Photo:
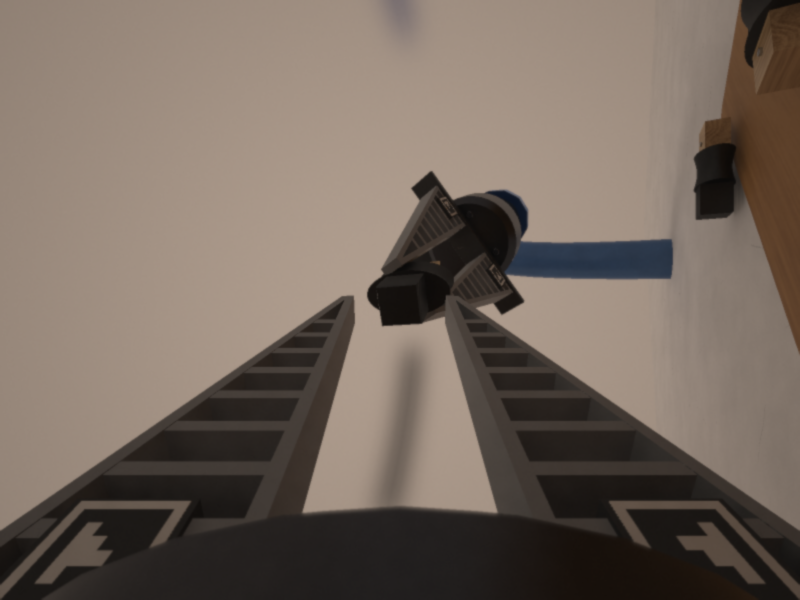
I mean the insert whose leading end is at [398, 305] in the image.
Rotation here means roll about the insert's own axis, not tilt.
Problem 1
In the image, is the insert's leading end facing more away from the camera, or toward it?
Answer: toward

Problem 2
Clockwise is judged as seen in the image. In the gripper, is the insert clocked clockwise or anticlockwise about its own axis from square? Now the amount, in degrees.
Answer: 30.4° clockwise
